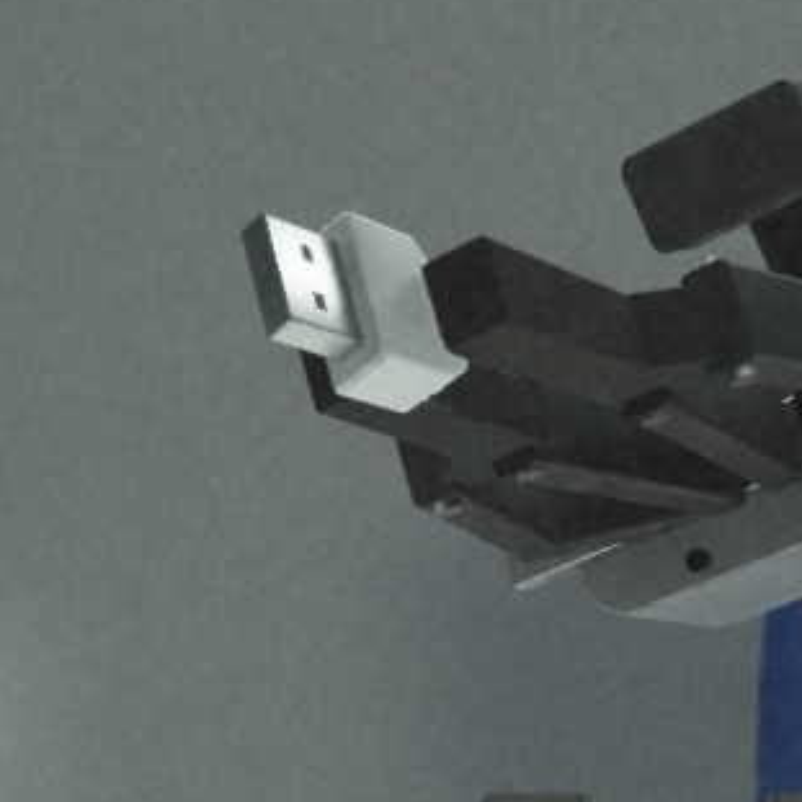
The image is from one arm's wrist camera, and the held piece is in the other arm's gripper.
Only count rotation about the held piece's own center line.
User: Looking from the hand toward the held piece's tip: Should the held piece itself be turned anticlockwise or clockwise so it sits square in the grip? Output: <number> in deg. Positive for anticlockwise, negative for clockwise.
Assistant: 5
